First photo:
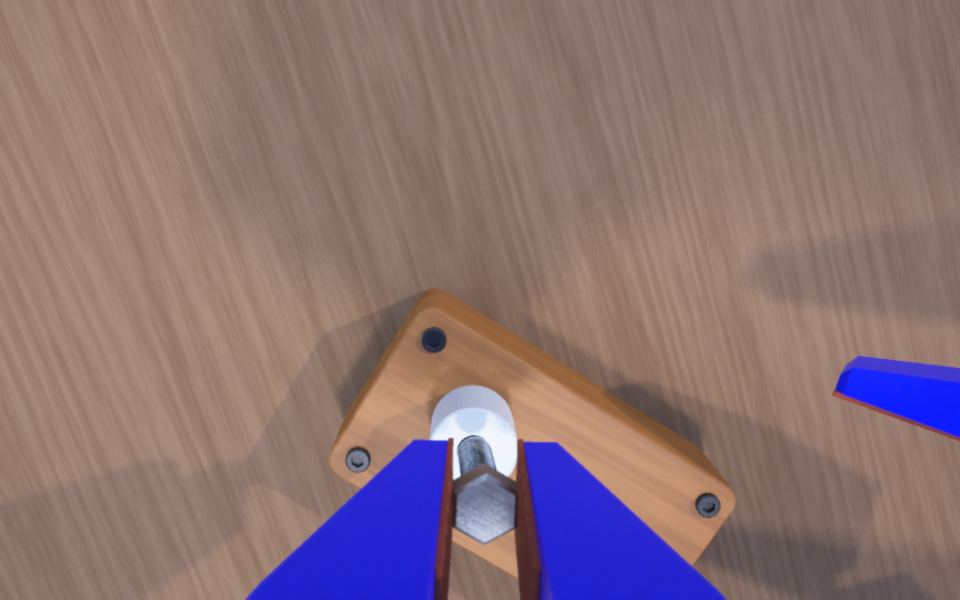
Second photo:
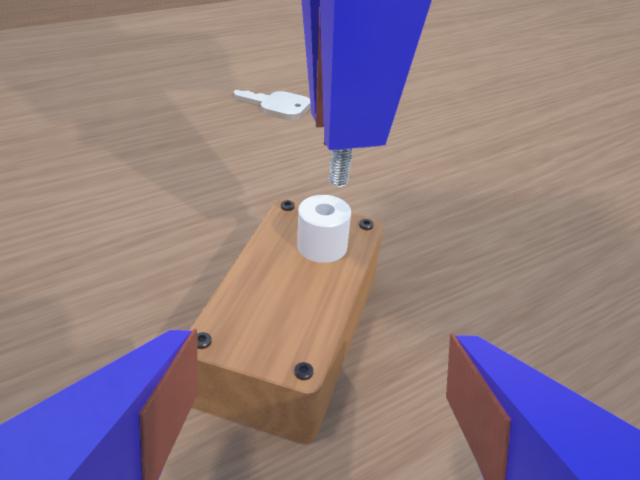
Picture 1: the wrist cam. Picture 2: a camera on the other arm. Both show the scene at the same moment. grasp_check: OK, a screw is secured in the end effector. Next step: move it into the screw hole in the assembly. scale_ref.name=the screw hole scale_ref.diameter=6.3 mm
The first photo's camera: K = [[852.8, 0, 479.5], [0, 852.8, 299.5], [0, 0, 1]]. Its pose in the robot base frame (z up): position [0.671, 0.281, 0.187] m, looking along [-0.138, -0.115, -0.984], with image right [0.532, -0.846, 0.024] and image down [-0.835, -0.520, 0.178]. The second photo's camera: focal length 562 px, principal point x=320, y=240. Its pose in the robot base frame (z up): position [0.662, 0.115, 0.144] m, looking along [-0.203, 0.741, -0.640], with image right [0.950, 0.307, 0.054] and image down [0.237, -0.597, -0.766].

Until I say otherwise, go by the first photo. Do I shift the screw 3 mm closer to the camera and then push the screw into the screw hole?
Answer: No. That move goes the wrong way. Tilt the screw's back end 3° left, pivoting on its tip. Move the screw 3 mm farther from the camera. Then push it straight in.

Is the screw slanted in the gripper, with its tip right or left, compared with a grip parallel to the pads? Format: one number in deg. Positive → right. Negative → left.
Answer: -4

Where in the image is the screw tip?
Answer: x=474, y=452

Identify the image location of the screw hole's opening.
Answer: x=473, y=451

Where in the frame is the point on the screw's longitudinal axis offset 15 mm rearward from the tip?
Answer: x=481, y=485

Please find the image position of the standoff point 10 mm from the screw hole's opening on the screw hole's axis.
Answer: x=474, y=472

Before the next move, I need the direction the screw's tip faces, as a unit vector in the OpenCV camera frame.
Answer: [-0.07, -0.16, 0.98]

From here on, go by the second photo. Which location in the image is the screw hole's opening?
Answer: x=324, y=209

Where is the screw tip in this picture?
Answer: x=338, y=181

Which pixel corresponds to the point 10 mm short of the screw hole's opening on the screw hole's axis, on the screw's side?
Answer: x=326, y=182

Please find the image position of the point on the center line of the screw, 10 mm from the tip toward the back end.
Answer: x=341, y=153

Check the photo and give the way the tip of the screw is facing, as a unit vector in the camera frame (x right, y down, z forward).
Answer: [-0.08, 0.74, 0.67]

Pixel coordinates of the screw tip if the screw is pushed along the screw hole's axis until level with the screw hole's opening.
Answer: x=335, y=208

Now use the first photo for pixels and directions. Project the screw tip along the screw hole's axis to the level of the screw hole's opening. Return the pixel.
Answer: x=473, y=433

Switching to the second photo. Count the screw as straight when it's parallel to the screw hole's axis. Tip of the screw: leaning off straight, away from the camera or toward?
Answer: Away
